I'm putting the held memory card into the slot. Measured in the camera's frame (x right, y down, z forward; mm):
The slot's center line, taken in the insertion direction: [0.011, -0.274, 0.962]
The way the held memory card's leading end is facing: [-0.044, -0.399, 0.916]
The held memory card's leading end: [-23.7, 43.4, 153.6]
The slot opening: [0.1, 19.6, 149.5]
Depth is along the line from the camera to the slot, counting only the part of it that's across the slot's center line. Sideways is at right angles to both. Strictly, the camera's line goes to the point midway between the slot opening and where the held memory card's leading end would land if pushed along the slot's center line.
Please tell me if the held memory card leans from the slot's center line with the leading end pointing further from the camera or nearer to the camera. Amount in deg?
7 deg nearer

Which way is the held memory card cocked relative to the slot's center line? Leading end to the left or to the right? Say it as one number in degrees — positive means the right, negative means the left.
-5

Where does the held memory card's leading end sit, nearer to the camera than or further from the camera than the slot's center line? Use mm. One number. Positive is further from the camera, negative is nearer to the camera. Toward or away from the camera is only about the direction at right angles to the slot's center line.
27.9

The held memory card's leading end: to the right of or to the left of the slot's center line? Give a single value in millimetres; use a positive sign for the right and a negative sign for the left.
-18.9
